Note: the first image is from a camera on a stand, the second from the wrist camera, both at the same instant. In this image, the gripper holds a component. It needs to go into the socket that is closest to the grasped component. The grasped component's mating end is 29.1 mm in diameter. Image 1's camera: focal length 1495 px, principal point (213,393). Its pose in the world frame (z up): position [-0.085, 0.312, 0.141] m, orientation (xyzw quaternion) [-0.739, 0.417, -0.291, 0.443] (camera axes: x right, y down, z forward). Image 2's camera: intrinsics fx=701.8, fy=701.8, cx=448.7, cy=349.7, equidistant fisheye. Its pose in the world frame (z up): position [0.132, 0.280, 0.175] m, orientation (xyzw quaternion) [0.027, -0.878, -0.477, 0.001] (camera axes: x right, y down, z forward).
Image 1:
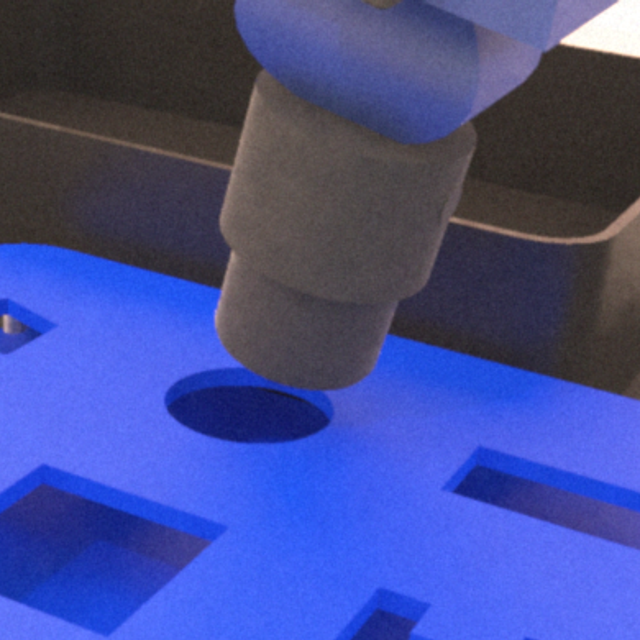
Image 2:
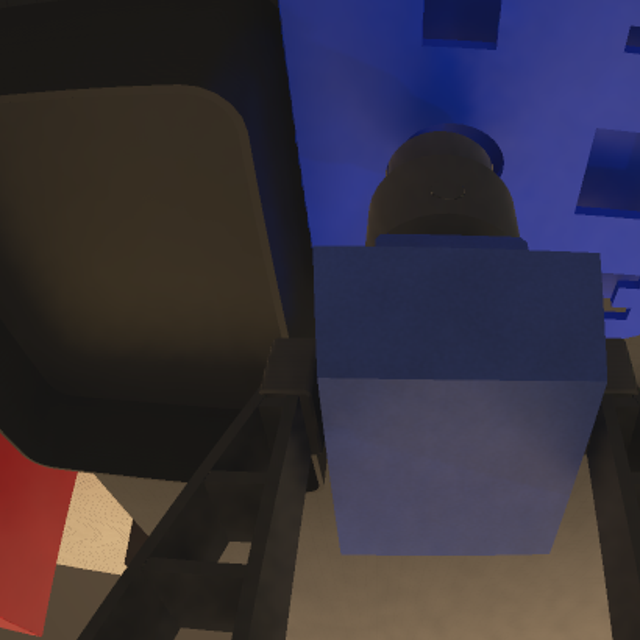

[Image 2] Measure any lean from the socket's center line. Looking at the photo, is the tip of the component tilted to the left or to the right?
To the left.
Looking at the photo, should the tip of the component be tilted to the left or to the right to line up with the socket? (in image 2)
To the right.
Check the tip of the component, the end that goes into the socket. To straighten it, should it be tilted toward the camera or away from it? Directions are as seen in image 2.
Toward the camera
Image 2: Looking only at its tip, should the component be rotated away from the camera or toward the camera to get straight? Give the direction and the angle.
Toward the camera, 12°
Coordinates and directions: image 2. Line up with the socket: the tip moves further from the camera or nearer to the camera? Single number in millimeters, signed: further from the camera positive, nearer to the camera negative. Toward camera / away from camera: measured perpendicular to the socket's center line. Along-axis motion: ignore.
6.3
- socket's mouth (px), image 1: (249,403)
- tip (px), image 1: (294,343)
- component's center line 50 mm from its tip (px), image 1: (376,78)
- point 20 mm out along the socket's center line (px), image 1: (257,299)
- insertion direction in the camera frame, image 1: [-0.06, 0.90, 0.44]
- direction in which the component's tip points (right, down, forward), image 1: [-0.22, 0.80, 0.55]
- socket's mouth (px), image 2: (451,164)
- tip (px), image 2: (439,176)
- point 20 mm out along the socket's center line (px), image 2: (449,213)
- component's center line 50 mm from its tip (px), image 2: (445,297)
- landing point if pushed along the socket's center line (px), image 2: (441,147)
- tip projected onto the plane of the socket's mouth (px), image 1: (288,407)
